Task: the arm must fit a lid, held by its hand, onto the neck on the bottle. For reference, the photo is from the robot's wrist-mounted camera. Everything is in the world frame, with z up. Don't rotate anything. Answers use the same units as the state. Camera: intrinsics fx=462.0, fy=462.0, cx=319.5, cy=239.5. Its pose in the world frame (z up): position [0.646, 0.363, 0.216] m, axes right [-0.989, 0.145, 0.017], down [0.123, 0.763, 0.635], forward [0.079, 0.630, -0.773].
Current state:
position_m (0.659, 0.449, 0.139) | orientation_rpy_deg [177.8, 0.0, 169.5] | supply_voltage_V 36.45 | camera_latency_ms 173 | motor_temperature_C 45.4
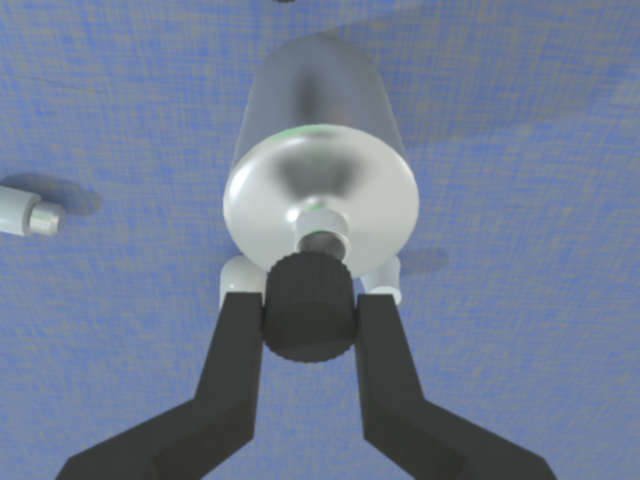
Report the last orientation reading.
[177.8, 0.0, 169.5]
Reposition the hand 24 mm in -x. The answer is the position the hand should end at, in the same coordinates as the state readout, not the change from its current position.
(0.635, 0.449, 0.139)
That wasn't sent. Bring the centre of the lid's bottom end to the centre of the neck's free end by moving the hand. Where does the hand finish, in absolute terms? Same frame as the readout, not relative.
(0.655, 0.450, 0.125)
